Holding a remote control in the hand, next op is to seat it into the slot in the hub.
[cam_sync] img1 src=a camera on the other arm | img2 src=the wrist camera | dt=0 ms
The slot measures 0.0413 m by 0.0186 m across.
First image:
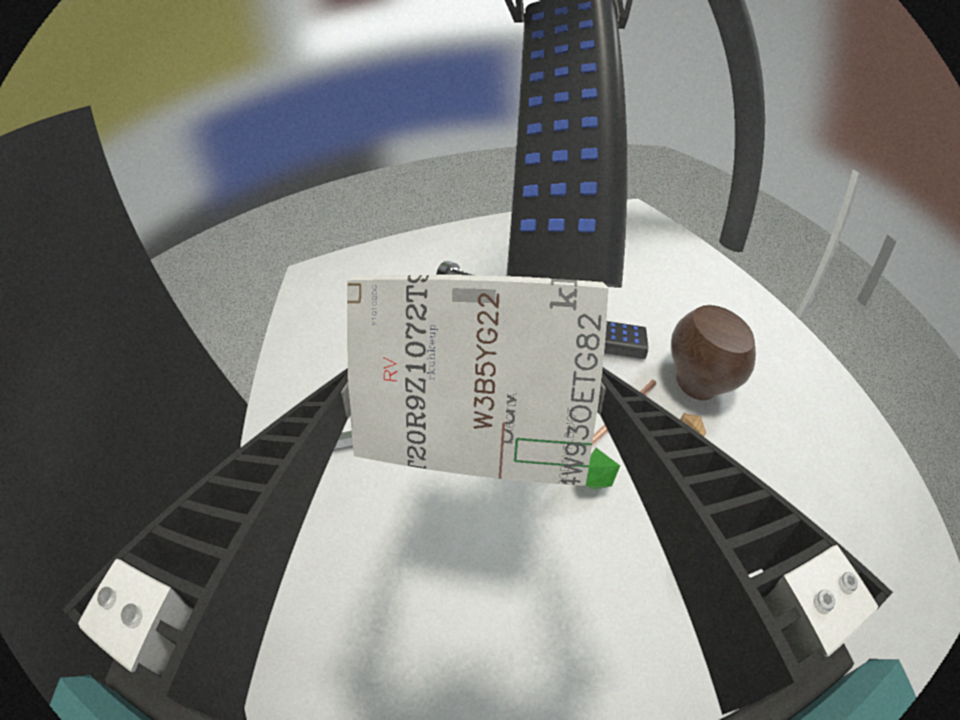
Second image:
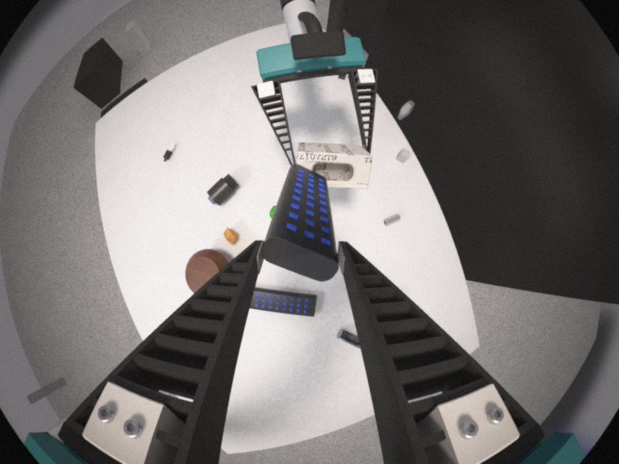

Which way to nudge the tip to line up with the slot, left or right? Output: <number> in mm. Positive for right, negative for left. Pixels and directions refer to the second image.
26
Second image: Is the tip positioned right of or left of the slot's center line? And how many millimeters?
26 mm left
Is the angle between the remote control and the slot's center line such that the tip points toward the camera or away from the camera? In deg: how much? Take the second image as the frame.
1° away
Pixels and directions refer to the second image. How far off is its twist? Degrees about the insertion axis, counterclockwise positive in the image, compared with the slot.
-25
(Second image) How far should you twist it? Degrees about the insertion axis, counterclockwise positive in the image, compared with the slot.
+25
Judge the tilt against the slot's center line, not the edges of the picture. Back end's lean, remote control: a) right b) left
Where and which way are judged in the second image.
b
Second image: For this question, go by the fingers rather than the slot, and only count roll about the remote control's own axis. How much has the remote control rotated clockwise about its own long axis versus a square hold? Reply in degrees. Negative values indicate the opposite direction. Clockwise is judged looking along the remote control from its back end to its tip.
25
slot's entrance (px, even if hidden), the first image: (484, 279)
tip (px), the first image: (562, 281)
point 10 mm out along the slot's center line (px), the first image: (485, 248)
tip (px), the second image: (307, 177)
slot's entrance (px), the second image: (333, 172)
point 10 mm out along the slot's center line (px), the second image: (334, 175)
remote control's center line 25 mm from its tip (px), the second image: (306, 186)
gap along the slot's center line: 1 mm
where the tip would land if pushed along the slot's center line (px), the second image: (307, 177)
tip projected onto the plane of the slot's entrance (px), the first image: (562, 284)
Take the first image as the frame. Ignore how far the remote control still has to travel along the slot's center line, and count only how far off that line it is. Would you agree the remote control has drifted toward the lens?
No
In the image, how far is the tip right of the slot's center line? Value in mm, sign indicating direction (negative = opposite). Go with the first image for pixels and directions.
26
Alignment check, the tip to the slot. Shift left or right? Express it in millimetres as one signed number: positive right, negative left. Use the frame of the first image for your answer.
-26
